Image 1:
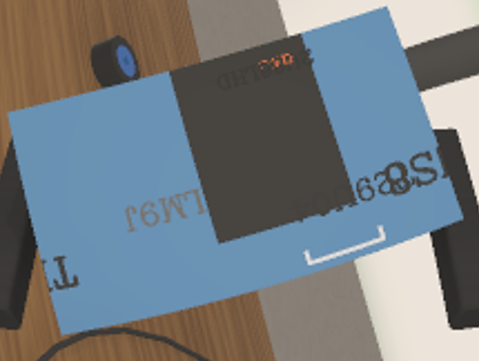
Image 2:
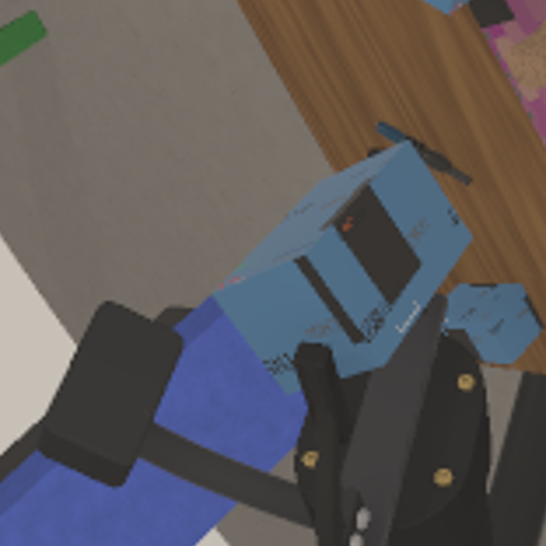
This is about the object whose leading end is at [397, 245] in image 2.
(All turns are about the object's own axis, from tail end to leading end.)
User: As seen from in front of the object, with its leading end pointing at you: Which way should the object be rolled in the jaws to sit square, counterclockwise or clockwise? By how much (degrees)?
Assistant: counterclockwise, 16 deg
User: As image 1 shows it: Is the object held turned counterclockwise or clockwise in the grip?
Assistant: counterclockwise
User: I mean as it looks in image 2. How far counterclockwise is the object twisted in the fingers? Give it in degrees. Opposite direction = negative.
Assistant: -16
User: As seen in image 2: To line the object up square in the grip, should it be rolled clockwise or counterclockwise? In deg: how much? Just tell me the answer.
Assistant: counterclockwise, 16 deg
